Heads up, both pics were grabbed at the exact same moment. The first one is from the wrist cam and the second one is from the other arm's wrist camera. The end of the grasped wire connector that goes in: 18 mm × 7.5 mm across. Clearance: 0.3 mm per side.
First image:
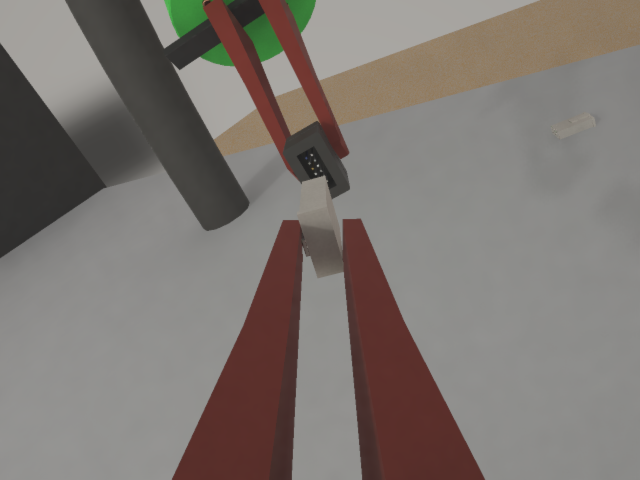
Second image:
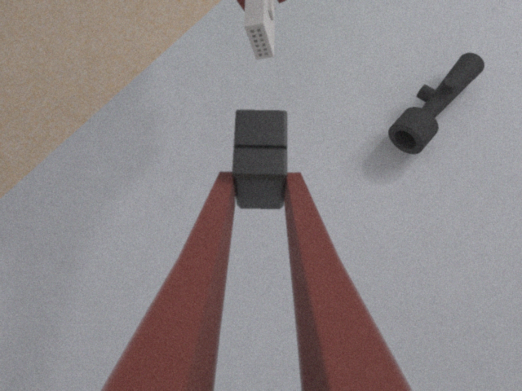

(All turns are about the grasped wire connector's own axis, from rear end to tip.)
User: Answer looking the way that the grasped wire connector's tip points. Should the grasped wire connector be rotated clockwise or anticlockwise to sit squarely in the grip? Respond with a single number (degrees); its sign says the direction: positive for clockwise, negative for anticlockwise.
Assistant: 15
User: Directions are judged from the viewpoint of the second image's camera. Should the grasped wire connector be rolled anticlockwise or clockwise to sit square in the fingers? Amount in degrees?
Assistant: 15° anticlockwise
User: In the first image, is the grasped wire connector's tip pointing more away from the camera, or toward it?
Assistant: Away
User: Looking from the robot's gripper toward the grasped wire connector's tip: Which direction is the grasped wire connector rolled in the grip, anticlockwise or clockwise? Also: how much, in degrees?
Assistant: 15° anticlockwise
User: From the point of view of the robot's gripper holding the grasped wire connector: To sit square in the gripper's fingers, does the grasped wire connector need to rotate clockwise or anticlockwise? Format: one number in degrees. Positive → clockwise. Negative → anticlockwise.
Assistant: 15
